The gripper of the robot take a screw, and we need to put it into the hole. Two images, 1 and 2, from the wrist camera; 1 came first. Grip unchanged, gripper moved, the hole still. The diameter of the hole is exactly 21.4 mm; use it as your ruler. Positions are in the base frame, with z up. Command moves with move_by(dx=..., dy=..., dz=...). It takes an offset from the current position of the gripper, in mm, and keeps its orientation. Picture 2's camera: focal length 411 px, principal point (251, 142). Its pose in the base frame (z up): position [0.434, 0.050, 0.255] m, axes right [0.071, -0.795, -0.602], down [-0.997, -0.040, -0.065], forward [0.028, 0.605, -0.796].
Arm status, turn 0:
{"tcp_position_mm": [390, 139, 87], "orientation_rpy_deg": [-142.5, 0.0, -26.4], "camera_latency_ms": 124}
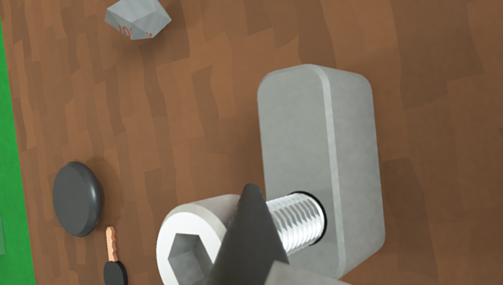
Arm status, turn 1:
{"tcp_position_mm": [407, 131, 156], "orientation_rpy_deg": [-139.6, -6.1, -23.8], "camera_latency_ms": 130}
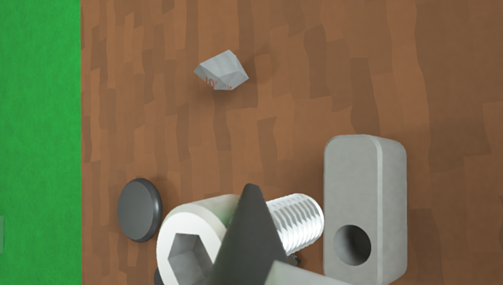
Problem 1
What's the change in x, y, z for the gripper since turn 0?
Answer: [17, -8, 69]
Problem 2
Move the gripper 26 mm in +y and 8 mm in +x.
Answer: move_by(dx=8, dy=26, dz=0)
